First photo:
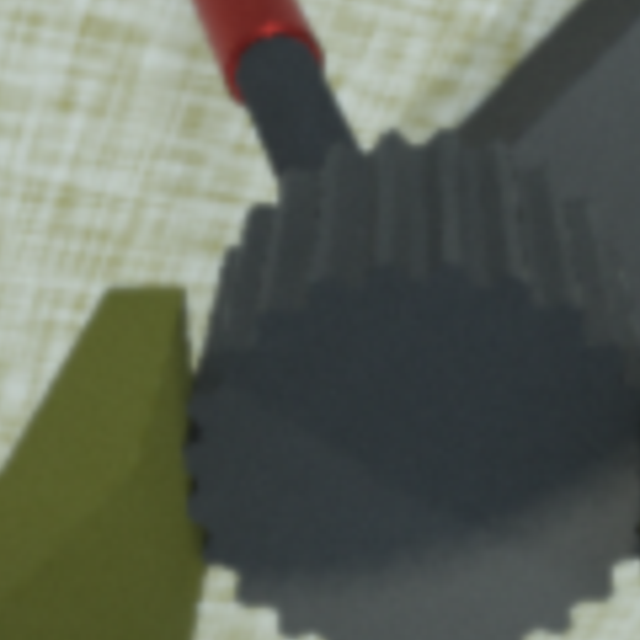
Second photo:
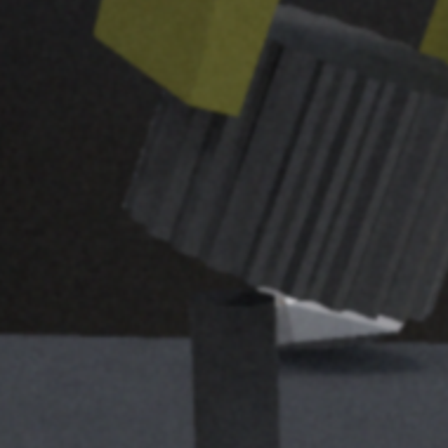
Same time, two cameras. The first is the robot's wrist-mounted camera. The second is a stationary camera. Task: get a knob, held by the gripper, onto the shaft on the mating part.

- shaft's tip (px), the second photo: [232, 297]
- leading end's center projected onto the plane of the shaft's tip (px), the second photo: [278, 312]
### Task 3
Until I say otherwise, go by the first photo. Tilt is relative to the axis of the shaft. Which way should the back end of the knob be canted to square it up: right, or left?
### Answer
It should be canted right.
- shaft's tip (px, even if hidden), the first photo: [405, 355]
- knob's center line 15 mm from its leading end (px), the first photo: [421, 433]
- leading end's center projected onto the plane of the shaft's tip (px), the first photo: [399, 276]
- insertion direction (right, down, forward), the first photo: [-0.30, -0.61, 0.73]
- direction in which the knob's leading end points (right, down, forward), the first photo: [-0.01, -0.47, 0.88]
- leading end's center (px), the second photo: [276, 255]
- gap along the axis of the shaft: 5.3 mm
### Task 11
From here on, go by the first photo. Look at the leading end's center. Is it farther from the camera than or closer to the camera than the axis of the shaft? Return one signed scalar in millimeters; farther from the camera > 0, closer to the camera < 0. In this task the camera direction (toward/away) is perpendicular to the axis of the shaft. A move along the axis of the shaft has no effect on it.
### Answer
-7.5
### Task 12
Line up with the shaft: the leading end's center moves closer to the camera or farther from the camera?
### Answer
farther
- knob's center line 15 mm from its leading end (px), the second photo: [331, 102]
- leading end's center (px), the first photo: [421, 321]
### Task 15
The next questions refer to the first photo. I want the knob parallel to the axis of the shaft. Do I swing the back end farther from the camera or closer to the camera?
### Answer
farther
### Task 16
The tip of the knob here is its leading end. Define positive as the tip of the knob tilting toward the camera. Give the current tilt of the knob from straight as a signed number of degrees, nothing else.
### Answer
-17
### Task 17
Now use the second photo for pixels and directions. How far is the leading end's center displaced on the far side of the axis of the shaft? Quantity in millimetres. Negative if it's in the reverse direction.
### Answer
-6.6
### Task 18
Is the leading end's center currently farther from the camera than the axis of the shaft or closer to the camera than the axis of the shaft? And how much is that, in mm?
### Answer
6.6 mm closer
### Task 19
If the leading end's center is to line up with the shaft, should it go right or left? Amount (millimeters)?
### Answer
4.2 mm left
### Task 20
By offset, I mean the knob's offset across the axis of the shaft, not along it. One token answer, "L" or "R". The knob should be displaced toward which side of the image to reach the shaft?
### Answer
L
